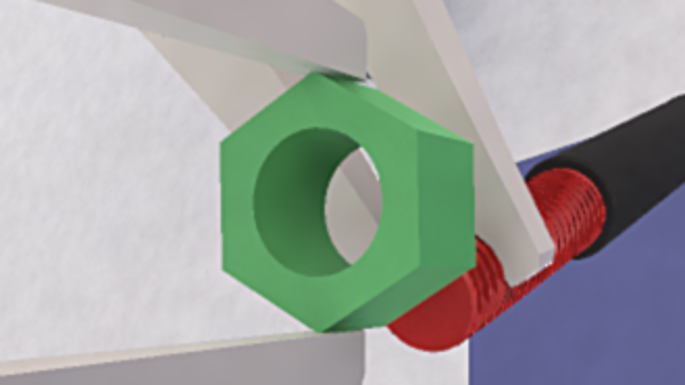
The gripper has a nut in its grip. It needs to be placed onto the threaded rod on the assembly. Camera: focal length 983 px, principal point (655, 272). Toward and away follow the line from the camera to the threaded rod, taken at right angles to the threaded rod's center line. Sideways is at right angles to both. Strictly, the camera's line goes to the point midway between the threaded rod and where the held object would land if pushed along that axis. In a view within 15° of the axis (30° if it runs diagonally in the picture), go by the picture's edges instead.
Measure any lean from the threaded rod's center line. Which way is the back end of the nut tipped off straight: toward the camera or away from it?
The back end is tipped toward the camera.
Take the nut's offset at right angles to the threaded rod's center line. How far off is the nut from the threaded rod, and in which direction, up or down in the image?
12.6 mm up
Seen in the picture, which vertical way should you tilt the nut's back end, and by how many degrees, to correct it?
Down, 15°
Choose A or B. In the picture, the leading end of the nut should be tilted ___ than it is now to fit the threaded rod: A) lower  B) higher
B
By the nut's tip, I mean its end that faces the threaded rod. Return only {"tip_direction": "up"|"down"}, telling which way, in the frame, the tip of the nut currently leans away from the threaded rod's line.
{"tip_direction": "down"}
